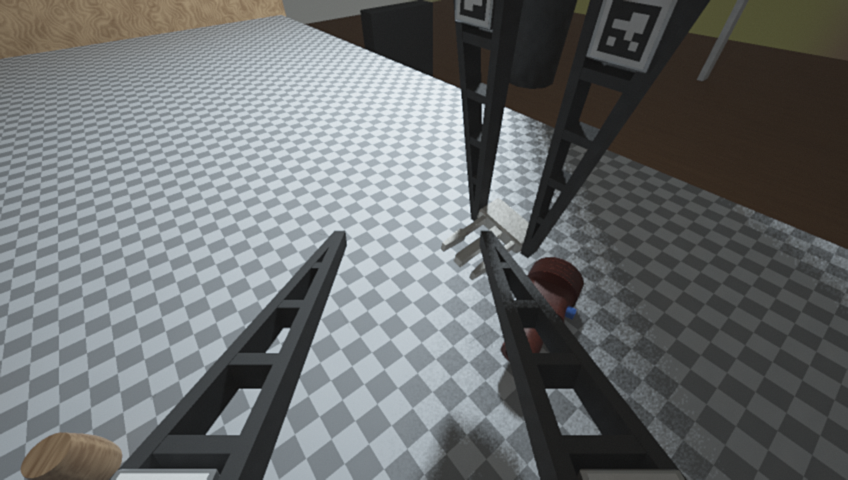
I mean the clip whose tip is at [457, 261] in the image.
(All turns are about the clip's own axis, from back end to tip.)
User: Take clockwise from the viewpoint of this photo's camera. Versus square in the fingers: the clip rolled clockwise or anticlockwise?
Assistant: clockwise
